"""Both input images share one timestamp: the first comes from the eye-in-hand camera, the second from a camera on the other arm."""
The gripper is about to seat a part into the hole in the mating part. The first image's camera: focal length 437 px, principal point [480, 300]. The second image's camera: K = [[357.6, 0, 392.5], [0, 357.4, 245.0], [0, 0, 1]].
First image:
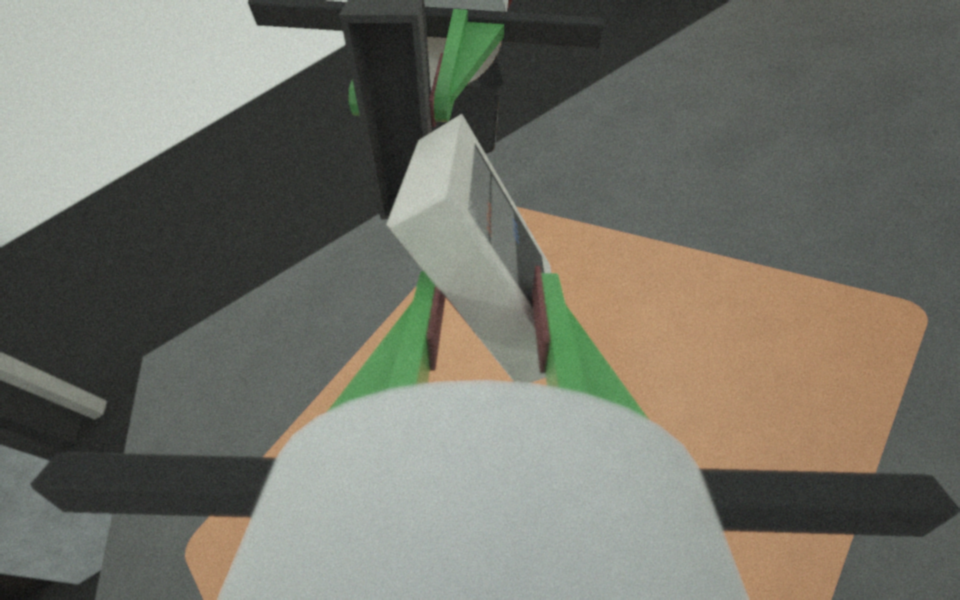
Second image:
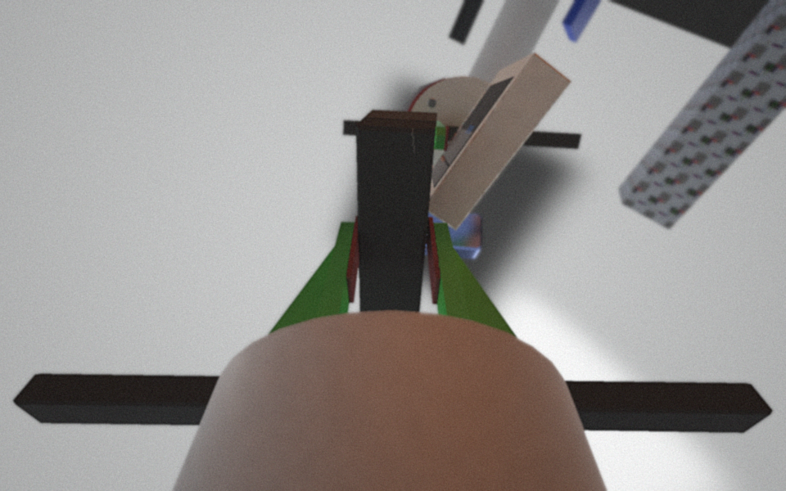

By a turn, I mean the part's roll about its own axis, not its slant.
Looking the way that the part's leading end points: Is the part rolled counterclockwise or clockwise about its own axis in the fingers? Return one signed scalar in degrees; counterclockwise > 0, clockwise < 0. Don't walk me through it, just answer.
30.5
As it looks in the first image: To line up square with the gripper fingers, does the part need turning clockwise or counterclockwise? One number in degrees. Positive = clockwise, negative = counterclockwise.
30.5
